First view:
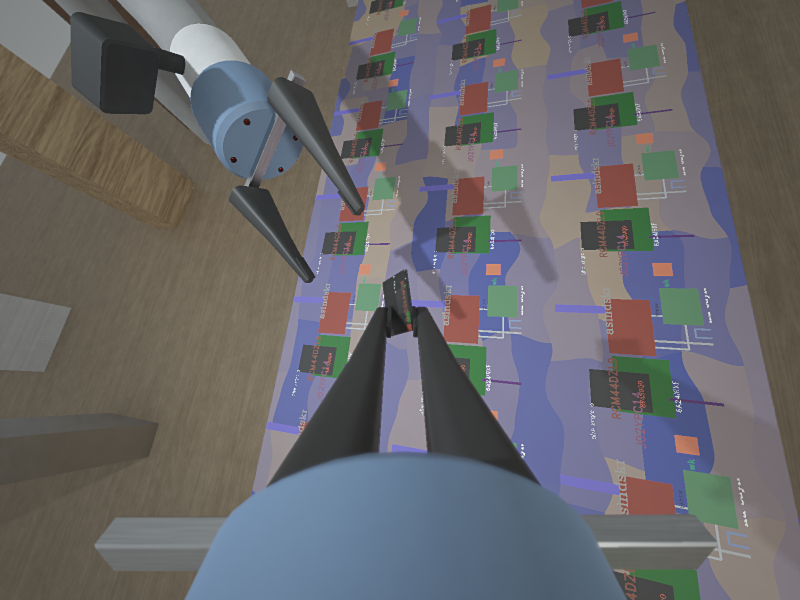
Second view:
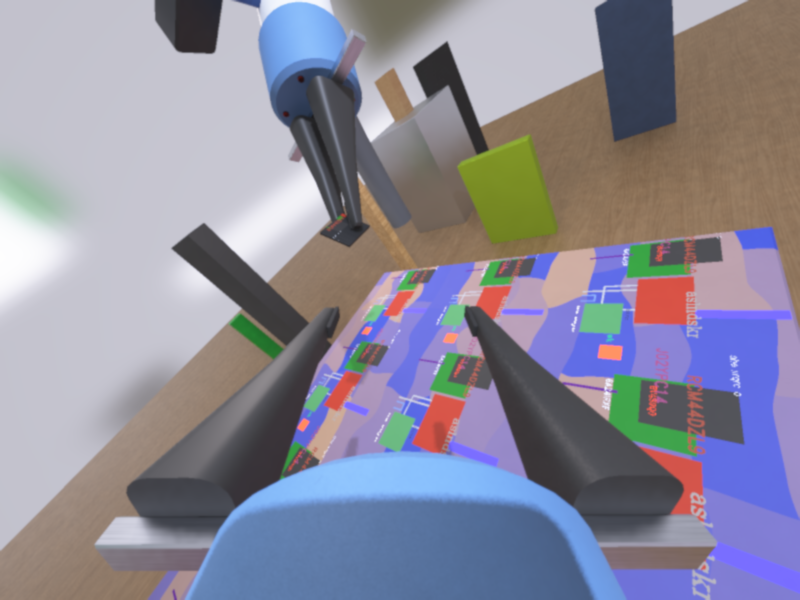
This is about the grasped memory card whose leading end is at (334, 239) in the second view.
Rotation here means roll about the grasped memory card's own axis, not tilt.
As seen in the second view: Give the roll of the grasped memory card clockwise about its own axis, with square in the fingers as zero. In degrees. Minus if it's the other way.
-32

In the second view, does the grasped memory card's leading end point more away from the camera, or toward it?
toward
